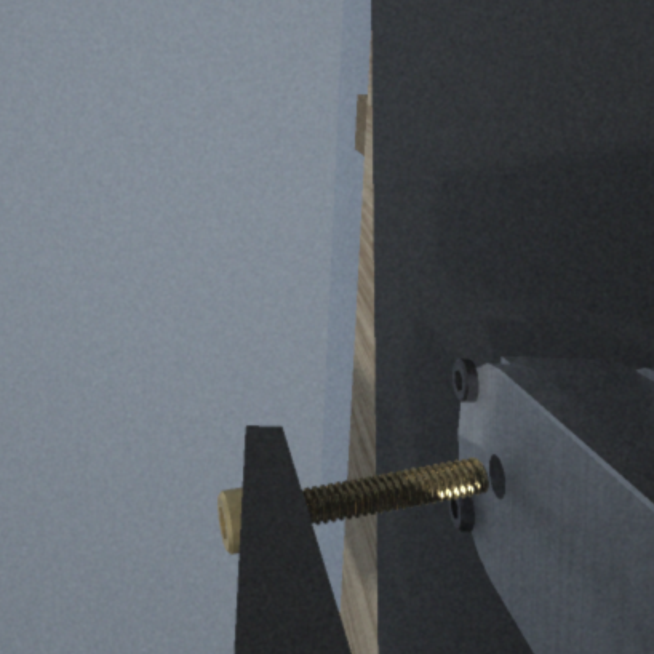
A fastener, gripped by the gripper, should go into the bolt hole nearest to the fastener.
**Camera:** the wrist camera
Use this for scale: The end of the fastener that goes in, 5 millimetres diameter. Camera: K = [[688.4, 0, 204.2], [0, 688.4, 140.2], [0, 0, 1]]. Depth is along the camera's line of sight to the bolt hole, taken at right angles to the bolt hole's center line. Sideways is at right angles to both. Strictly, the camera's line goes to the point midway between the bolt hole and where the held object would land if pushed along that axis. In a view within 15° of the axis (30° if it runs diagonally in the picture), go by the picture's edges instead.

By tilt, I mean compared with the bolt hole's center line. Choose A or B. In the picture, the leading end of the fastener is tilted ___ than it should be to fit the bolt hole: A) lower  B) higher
B

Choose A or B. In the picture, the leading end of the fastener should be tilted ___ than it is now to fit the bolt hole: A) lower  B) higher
A

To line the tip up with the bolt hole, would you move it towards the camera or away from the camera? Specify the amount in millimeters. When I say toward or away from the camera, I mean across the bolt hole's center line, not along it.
towards, 0.1 mm

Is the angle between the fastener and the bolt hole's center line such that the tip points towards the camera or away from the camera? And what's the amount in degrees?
away, 9 degrees

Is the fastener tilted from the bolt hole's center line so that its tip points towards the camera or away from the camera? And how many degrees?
away, 9 degrees
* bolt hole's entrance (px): (497, 476)
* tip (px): (480, 475)
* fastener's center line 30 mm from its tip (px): (283, 511)
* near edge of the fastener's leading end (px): (488, 474)
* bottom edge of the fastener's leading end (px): (485, 493)
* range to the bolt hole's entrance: 12.0 cm
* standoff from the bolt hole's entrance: 2.4 mm
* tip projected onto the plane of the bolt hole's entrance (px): (496, 475)
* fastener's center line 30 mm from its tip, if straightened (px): (274, 468)
